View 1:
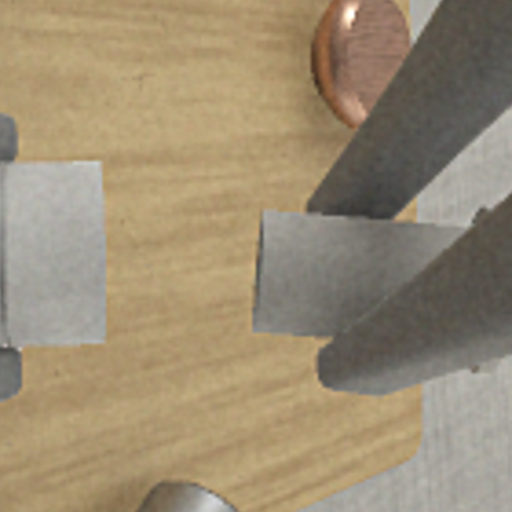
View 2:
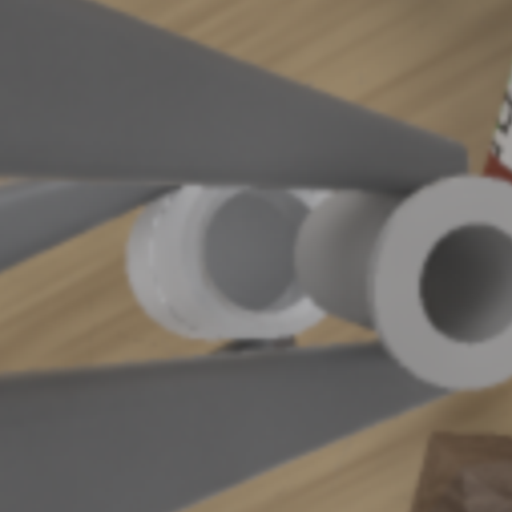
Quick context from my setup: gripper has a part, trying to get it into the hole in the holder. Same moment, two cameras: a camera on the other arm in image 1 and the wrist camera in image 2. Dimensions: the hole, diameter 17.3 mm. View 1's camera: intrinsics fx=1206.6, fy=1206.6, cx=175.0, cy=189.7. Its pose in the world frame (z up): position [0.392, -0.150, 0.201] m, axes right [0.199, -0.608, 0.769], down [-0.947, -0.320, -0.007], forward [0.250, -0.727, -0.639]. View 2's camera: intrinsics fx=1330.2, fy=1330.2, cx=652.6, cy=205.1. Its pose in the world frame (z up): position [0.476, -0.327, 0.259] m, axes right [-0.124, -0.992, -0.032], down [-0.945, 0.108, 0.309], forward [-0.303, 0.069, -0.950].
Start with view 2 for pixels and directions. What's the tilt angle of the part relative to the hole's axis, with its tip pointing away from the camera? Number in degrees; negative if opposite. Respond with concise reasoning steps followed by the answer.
Tip at (359, 253)
30 mm back along its center line: (468, 281)
If it were straight, that would be at (484, 237)
The difference has a component of 20.3 px closer to the camera
At about 8.22 px/mm, that's 20.3 / 8.22 = 2.5 mm
Its tail end leans asin(2.5 / 30) = 5° that way, so its tip points farther from the camera
Answer: 5

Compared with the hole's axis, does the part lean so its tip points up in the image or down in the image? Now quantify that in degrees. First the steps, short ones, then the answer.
Tip at (359, 253)
30 mm back along its center line: (468, 281)
If it were straight, that would be at (484, 237)
The difference has a component of 41.6 px down in the image
At about 9.46 px/mm, that's 41.6 / 9.46 = 4.4 mm
Its tail end leans asin(4.4 / 30) = 8° that way, so its tip points up in the image
Answer: 8° up

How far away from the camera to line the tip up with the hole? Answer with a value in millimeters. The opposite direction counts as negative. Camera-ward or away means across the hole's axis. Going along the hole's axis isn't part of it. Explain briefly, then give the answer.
View 2: tip at (359, 253), hole at (270, 248)
View 1: tip at (258, 270), hole at (101, 252)
Let g be the gap along the axis, d the offset away from view 2's camera, and s the offset downward in view 2
s ≈ 2.3 mm
In view 2 it looks 10.3 mm out along the axis: 0.38 g + 0.92 d - 0.02 s = 10.3
In view 1 it looks 21.1 mm out along the axis: 1.0 g - 0.04 d + 0.02 s = 21.1
Solving: g = 21.2 mm, d = 2.5 mm
Answer: -2.5
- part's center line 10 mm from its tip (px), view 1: (332, 277)
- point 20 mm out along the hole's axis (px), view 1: (250, 248)
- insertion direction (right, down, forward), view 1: [-0.99, 0.02, -0.11]
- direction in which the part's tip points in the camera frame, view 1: [-1.00, -0.08, 0.03]
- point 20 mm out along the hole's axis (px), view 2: (334, 238)
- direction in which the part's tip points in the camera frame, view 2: [-0.56, -0.07, 0.82]
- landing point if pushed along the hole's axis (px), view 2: (290, 263)
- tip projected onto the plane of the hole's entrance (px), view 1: (101, 275)
